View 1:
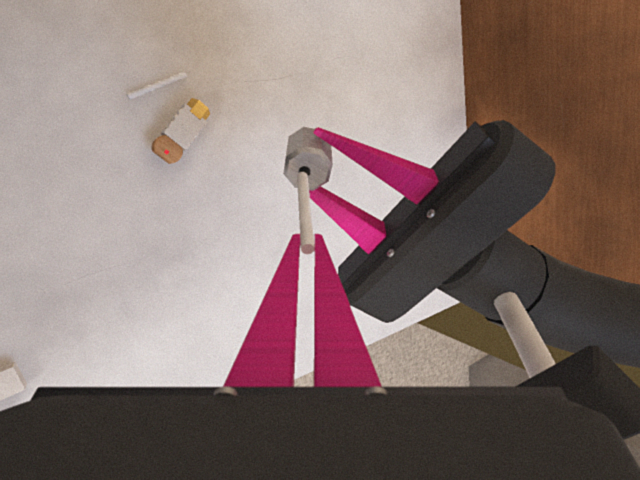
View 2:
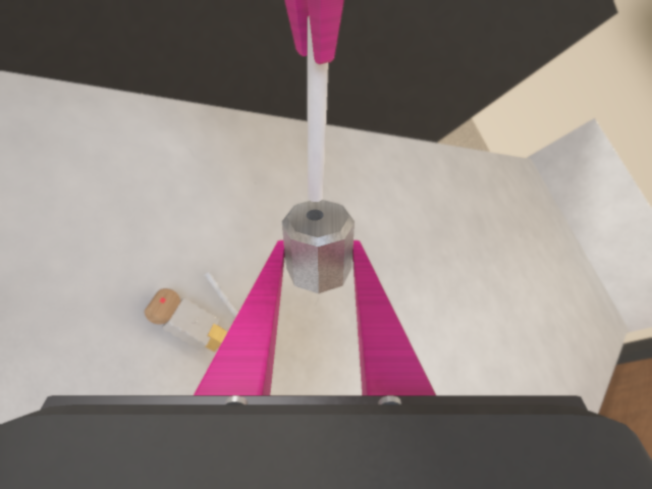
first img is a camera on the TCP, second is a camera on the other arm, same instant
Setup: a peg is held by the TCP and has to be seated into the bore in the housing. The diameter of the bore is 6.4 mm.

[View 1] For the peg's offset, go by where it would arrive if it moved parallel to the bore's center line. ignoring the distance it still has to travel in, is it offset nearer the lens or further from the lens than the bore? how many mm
nearer the lens, 1 mm

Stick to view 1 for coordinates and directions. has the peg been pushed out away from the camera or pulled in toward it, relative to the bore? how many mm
pulled in toward the camera, 1 mm

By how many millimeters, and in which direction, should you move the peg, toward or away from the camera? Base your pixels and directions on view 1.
1 mm away from the camera

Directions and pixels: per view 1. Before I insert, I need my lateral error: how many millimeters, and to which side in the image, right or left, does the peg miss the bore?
1 mm, left

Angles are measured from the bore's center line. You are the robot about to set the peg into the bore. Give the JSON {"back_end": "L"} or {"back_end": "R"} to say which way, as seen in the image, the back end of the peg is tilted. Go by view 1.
{"back_end": "R"}
